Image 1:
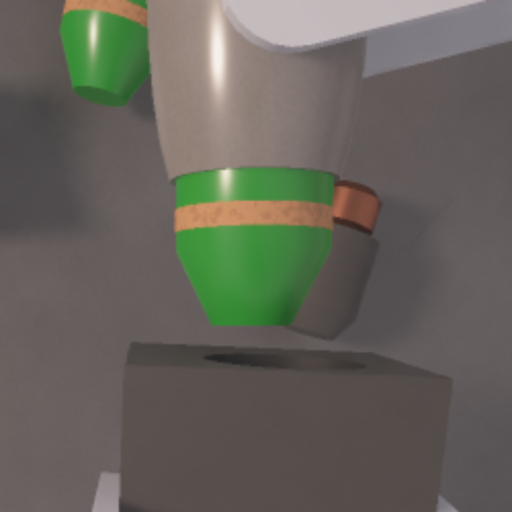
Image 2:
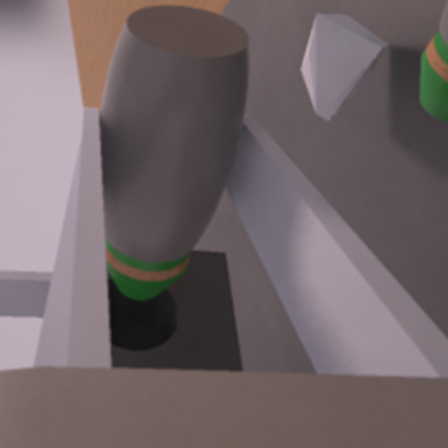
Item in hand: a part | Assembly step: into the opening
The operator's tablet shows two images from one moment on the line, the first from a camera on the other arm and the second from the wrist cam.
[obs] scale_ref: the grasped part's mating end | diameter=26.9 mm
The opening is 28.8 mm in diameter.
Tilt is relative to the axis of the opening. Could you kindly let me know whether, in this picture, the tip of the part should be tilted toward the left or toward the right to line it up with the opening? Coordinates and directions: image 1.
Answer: The tip should be tilted toward the left.
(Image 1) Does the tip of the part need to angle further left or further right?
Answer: Further left
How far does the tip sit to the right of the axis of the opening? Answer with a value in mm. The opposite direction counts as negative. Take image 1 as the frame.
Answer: -6.3
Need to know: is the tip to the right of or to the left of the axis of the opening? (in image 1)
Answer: left
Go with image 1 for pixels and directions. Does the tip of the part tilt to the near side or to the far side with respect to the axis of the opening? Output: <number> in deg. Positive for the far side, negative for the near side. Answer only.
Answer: -2
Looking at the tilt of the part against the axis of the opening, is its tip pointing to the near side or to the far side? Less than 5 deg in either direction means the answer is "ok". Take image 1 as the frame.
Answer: ok
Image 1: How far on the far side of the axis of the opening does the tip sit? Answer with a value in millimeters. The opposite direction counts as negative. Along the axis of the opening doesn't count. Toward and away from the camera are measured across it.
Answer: +0.1
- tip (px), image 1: [251, 325]
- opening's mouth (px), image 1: [284, 361]
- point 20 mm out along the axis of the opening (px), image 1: [293, 244]
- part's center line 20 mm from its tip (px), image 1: [253, 206]
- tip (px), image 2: [138, 282]
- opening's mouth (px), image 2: [133, 310]
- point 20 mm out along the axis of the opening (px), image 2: [139, 267]
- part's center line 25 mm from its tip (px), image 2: [149, 223]
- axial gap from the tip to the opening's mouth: 6.0 mm
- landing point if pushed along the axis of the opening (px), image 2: [136, 294]
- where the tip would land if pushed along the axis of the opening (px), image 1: [248, 359]
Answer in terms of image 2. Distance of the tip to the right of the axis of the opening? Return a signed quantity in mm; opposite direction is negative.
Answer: +0.3
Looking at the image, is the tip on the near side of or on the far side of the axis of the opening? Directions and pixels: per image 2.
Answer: far side
